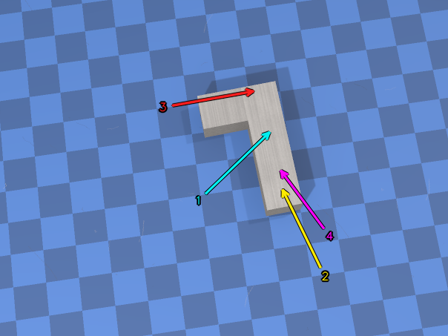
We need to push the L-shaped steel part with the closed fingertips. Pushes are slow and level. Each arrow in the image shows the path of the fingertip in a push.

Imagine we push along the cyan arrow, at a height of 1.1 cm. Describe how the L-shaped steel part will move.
It slides, and turns counterclockwise by about 20° (seen from above).
